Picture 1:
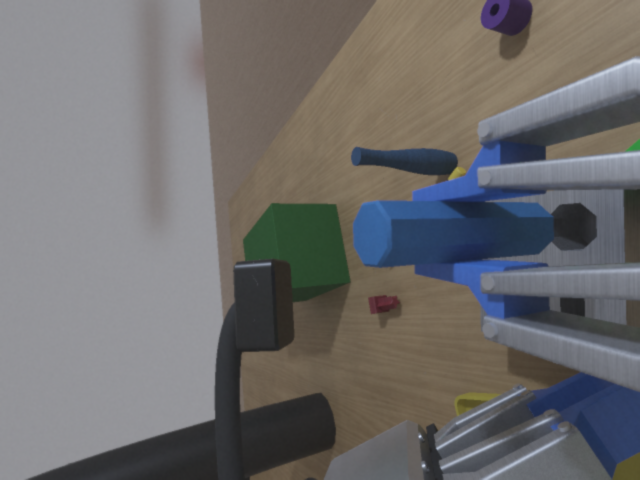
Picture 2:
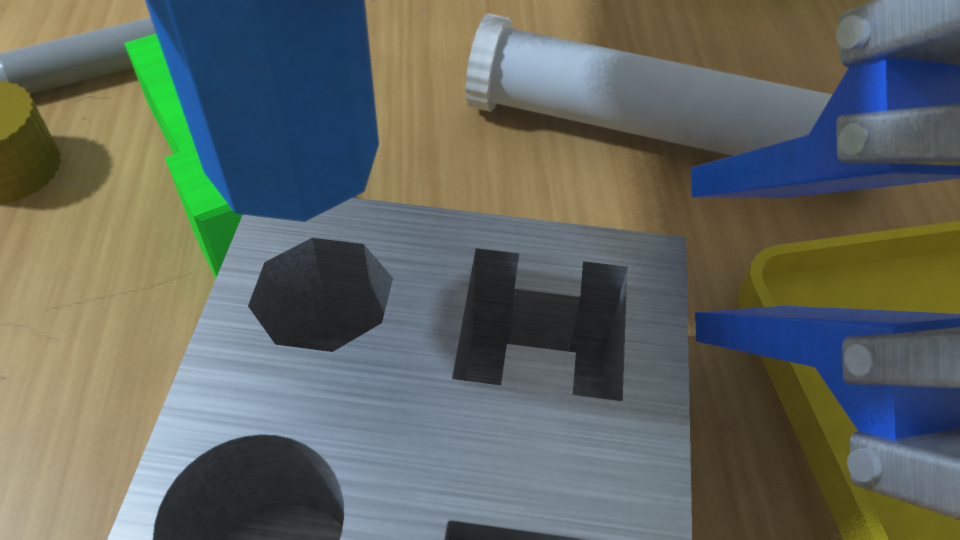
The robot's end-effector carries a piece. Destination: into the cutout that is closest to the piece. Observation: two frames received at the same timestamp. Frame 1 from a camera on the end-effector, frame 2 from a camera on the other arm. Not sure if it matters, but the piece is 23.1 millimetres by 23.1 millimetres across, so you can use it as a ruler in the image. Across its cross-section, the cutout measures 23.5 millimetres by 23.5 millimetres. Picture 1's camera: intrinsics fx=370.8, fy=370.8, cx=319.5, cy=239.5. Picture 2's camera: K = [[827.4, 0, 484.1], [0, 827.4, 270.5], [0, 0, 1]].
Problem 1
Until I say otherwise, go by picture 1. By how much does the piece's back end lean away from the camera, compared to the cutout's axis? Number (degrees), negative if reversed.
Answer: 0
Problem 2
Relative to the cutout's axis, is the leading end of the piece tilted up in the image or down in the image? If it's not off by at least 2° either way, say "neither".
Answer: neither
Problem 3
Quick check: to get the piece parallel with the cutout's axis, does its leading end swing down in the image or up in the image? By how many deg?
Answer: 0°
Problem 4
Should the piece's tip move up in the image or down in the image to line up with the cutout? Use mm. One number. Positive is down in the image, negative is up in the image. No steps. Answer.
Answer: -0.1
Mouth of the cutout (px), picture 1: (570, 227)
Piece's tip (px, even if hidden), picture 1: (529, 228)
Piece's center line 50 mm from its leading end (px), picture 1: (448, 231)
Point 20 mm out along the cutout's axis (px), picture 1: (544, 228)
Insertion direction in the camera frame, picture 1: [0.90, -0.03, 0.44]
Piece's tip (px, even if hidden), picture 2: (294, 163)
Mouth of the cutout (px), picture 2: (321, 291)
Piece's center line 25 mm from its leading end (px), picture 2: (262, 15)
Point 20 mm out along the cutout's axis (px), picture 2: (305, 216)
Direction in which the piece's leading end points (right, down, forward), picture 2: [-0.03, 0.61, 0.79]
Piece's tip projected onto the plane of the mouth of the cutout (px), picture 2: (322, 291)
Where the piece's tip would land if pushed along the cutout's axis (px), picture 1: (570, 227)
